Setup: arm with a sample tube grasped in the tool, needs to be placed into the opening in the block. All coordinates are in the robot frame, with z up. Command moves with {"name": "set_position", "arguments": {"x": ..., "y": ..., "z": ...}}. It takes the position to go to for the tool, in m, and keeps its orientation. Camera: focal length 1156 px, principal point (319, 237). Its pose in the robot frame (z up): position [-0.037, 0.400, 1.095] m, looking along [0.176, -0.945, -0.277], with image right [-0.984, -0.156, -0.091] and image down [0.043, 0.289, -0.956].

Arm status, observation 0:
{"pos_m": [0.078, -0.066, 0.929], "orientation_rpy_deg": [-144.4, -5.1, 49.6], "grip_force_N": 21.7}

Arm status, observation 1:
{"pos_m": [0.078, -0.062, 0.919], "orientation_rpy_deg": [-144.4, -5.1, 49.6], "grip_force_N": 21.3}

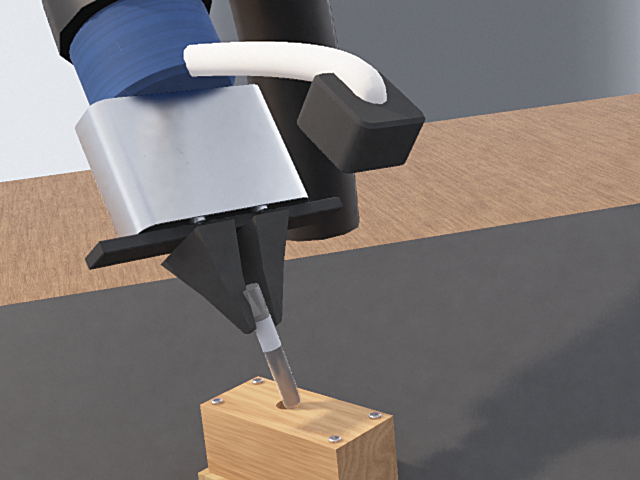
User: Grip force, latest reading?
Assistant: 21.3 N
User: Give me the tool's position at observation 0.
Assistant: [0.078, -0.066, 0.929]
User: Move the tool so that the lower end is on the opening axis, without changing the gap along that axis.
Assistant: {"name": "set_position", "arguments": {"x": 0.081, "y": -0.065, "z": 0.919}}
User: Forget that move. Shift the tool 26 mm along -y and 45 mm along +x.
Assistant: {"name": "set_position", "arguments": {"x": 0.123, "y": -0.088, "z": 0.919}}
